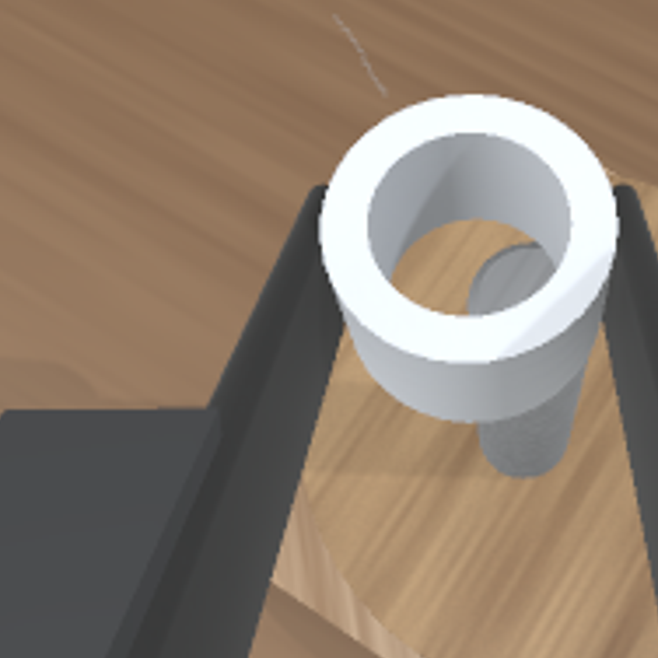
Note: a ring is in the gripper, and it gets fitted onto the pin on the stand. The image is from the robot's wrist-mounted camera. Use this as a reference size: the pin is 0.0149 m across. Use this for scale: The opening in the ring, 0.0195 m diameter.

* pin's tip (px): [533, 299]
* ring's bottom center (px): [475, 298]
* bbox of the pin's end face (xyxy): [478, 247, 589, 353]
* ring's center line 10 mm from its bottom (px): [472, 262]
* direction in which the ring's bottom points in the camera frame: [-0.02, 0.45, 0.89]
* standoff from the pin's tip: 0.7 mm
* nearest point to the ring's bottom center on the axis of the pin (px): [534, 297]
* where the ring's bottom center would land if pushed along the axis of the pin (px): [475, 300]

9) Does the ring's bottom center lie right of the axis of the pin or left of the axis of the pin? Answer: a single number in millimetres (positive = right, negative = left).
-6.5
